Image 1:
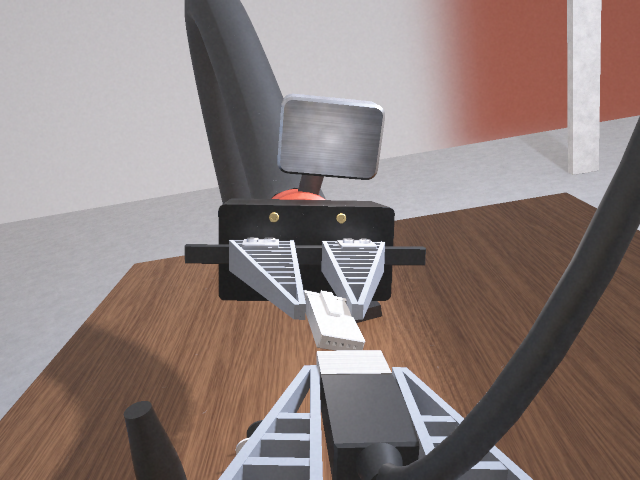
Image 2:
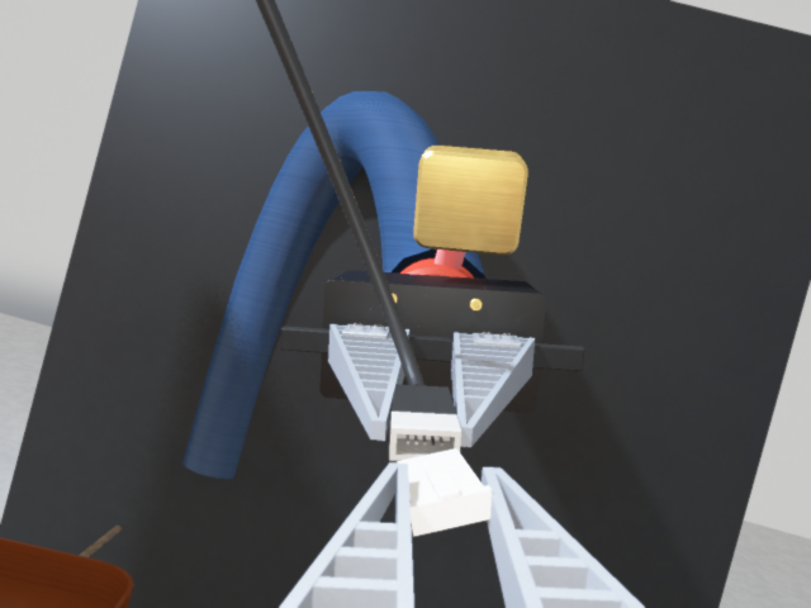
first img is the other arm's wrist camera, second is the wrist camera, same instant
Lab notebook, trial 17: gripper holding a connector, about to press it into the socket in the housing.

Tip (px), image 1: (341, 344)
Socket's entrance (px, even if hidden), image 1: (348, 365)
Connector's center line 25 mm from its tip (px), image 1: (325, 306)
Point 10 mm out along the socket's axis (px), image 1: (343, 348)
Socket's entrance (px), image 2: (425, 445)
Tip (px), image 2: (428, 465)
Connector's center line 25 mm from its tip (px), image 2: (448, 505)
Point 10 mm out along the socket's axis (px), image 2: (427, 462)
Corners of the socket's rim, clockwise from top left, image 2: (396, 433), (455, 436), (453, 457), (395, 454)
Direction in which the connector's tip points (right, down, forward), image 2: [-0.11, -0.04, 0.99]
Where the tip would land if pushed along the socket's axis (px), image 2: (426, 445)
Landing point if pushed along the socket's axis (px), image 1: (347, 364)
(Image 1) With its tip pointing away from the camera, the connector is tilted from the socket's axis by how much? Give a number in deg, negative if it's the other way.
7
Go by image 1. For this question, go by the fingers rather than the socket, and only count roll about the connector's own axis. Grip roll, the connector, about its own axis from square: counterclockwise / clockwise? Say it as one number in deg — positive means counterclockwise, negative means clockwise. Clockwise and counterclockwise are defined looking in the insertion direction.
14
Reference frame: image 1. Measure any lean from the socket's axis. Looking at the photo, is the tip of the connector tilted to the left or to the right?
To the right.
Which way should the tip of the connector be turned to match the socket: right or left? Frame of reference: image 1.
Left
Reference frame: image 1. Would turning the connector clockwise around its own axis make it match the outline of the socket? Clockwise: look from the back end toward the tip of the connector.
Yes
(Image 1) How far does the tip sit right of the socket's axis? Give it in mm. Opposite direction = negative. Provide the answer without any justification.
0
